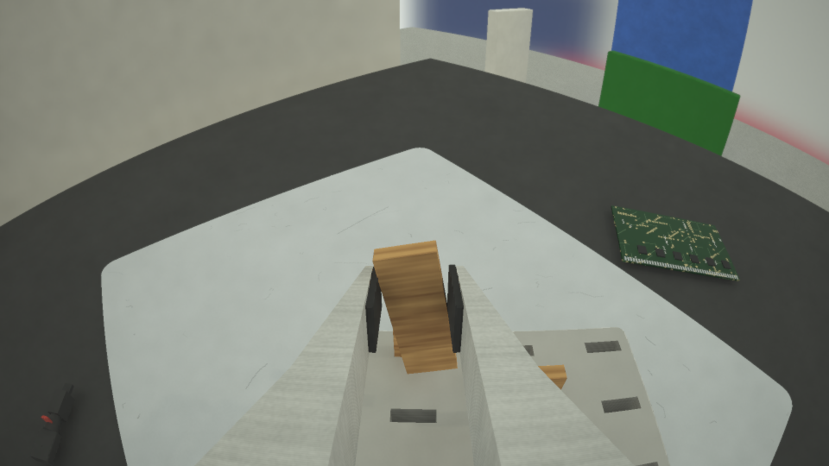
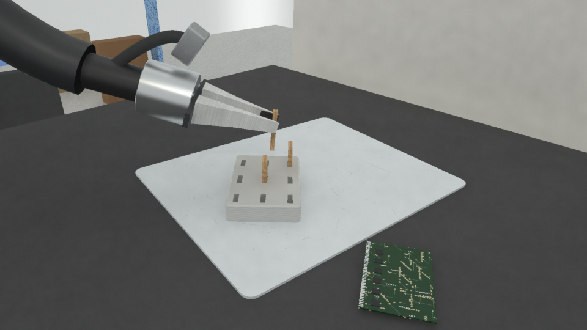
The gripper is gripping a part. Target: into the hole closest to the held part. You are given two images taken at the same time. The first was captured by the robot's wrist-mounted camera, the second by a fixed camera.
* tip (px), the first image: (432, 365)
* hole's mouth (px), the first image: (413, 415)
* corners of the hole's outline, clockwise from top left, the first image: (390, 408), (436, 409), (436, 422), (389, 421)
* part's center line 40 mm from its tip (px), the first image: (410, 276)
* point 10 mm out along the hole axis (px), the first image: (413, 403)
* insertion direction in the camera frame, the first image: [0.00, 0.79, 0.61]
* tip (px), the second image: (271, 148)
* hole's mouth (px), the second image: (266, 163)
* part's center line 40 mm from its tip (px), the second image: (274, 117)
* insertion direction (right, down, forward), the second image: [-0.03, 0.88, 0.47]
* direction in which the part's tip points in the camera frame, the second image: [-0.10, 0.95, 0.30]
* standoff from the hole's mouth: 24.4 mm
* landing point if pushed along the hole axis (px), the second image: (271, 165)
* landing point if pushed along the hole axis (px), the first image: (430, 400)
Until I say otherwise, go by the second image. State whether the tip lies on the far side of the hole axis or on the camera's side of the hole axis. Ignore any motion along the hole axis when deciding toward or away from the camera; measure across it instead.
camera's side
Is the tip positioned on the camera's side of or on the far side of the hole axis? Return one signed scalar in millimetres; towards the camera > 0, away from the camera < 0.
6.5
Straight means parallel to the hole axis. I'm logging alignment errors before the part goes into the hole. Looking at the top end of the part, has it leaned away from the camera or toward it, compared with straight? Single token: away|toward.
away
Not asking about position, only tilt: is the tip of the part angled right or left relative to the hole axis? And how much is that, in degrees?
left, 5°
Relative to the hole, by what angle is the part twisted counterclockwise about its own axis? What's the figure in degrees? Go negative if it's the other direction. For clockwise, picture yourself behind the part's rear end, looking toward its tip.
1
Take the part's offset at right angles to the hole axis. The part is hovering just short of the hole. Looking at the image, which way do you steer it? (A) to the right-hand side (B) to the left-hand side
B
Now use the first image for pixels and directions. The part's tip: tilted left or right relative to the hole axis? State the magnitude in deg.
right, 10°
